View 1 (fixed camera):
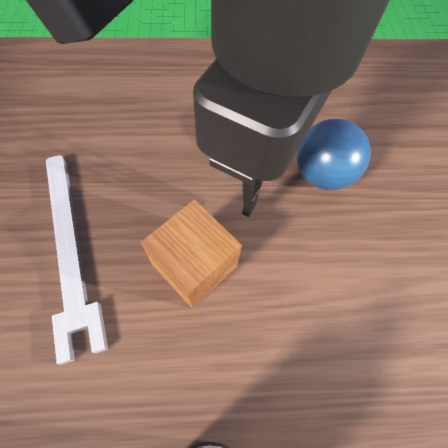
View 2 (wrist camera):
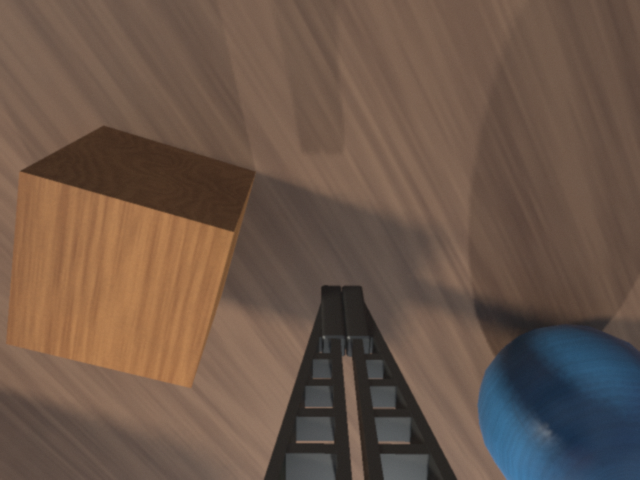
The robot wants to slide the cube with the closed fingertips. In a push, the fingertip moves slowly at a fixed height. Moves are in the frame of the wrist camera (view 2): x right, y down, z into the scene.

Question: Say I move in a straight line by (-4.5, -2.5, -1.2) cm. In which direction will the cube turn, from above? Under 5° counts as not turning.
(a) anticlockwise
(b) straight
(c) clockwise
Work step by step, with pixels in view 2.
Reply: The push goes from (341, 294) to (196, 217).
In view 2, it goes mostly left.
The center of mass is at (144, 248). Projected to the push's height, it's at (149, 241).
The push's line passes above the center of mass.
Pushing left, above the center of mass, turns it counterclockwise.
Answer: a
